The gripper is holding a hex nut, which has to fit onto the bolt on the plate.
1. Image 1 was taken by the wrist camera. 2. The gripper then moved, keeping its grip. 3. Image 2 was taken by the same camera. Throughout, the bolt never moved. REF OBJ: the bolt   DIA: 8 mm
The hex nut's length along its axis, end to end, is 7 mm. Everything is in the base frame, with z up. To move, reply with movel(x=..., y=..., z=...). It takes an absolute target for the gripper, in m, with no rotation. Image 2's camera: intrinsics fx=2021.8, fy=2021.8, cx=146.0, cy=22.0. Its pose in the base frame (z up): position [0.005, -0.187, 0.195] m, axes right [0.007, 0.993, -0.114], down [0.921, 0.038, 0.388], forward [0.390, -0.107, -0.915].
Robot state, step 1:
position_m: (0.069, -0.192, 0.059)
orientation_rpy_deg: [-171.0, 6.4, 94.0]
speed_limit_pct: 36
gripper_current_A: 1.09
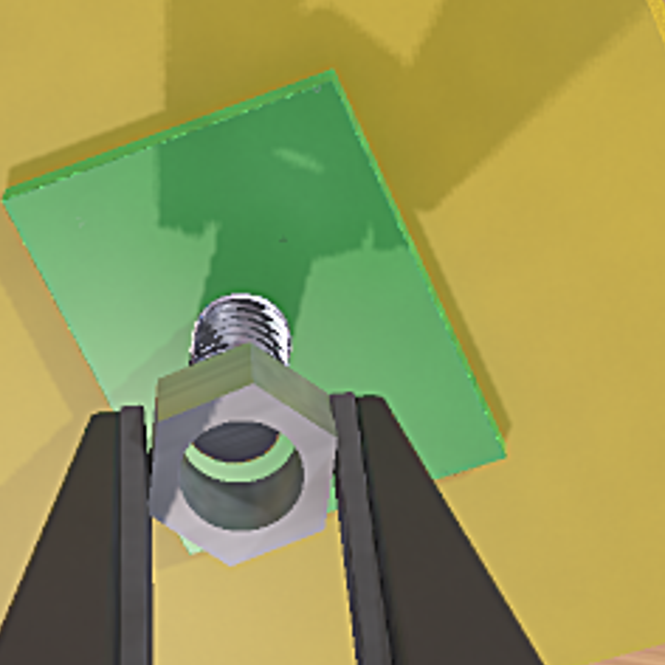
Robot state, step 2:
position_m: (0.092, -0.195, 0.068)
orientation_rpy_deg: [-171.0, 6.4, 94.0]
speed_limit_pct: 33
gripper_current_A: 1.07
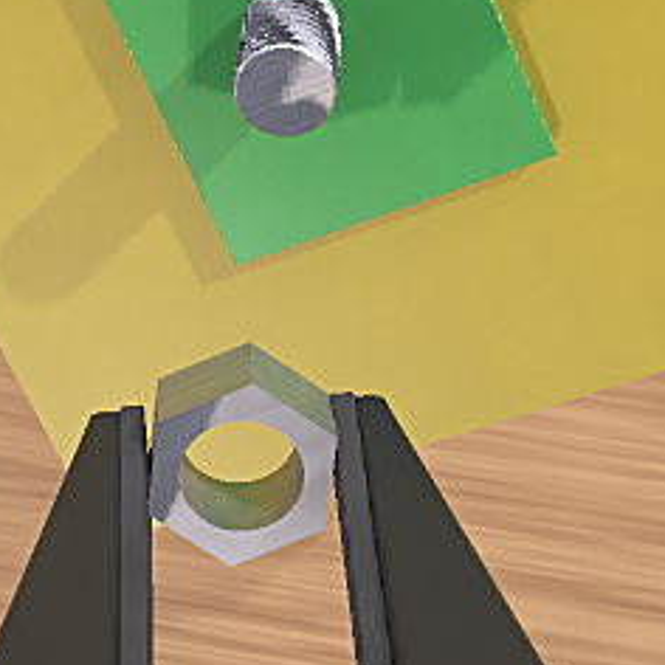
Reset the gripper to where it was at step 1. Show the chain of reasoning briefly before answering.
Now at (0.092, -0.195, 0.068)
Move by (-0.023, 0.003, -0.009)
x: 0.092 - 0.023 = 0.069
y: -0.195 + 0.003 = -0.192
z: 0.068 - 0.009 = 0.059
=> movel(x=0.069, y=-0.192, z=0.059)
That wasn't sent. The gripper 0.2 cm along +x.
movel(x=0.094, y=-0.195, z=0.068)
